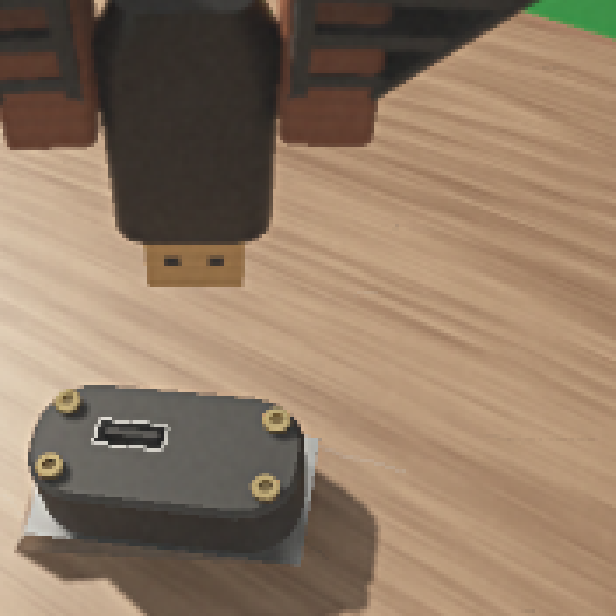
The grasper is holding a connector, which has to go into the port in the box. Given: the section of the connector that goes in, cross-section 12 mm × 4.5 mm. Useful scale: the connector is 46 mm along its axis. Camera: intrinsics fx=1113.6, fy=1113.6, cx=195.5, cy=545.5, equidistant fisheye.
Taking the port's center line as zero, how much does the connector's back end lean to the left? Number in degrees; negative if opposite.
-3

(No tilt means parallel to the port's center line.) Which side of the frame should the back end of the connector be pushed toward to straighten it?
Left

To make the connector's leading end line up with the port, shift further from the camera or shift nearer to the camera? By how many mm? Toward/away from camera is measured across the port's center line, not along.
16 mm further

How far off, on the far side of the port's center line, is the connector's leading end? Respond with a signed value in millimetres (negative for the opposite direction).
-16

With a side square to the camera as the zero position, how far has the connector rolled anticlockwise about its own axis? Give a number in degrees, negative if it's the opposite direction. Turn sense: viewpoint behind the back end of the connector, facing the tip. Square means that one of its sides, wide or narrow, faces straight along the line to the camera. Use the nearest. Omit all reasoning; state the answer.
-2

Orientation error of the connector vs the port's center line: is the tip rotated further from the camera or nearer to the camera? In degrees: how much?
6 degrees further

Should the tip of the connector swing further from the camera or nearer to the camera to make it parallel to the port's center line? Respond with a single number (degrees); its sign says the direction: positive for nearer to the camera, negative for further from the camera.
6

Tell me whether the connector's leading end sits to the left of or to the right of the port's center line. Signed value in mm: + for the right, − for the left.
14

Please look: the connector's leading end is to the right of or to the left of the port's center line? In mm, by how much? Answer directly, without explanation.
14 mm right

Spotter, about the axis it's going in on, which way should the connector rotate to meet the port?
Clockwise

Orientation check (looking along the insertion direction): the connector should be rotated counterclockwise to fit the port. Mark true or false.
False

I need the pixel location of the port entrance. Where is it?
(130,434)

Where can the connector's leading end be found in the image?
(196,274)

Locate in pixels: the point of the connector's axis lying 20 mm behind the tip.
(191,169)

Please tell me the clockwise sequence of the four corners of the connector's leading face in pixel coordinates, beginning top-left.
(149,260), (243,259), (243,288), (148,289)

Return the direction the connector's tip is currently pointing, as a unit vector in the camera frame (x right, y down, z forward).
[0.02, 0.38, 0.93]

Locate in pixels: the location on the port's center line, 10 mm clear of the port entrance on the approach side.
(121,402)

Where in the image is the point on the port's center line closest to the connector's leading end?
(69,213)

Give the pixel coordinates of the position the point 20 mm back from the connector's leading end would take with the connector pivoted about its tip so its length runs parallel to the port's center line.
(178,159)

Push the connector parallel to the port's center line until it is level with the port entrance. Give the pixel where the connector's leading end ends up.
(229,491)

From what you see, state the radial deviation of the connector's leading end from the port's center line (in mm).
21
